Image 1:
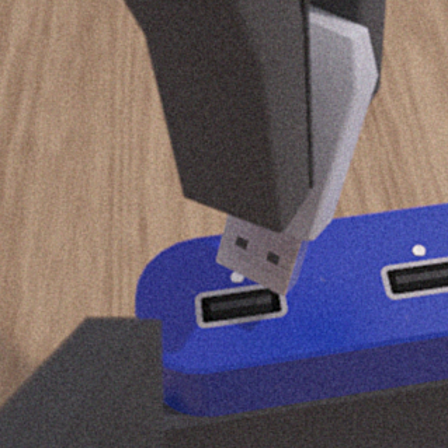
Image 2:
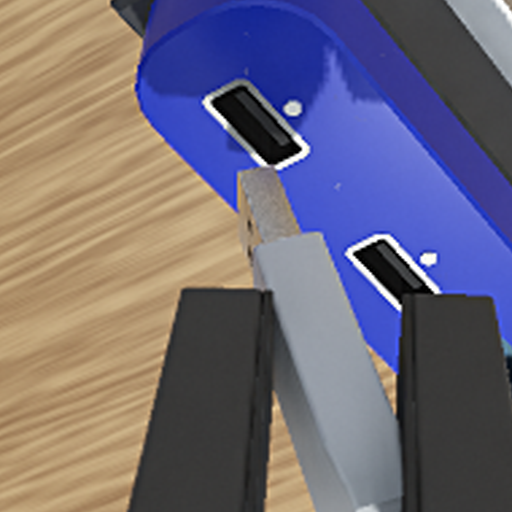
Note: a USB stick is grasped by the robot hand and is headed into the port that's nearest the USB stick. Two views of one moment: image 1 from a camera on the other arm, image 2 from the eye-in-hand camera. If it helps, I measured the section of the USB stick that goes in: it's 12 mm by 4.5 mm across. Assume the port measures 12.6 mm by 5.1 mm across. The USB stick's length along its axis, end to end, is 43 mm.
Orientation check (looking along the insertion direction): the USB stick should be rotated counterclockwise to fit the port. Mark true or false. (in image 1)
True
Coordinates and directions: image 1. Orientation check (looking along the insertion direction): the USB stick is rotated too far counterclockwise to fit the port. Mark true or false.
False
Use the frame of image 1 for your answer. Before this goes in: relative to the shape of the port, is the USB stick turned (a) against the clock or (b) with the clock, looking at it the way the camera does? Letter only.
b
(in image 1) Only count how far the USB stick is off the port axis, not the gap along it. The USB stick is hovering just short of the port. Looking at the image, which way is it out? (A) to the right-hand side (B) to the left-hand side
A
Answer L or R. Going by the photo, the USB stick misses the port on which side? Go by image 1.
R
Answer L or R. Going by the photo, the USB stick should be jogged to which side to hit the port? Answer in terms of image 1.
L
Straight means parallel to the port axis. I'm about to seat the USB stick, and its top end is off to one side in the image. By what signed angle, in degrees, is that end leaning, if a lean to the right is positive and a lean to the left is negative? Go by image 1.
17°
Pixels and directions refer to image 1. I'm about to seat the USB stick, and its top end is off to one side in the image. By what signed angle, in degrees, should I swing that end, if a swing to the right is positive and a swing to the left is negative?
-17°
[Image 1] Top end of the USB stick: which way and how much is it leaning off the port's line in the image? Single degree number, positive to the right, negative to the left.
17°
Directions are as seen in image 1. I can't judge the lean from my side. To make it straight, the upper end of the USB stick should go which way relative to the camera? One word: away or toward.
toward
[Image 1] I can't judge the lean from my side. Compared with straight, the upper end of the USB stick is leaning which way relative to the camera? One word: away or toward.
away
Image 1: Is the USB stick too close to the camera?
Yes.
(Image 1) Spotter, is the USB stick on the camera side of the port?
Yes
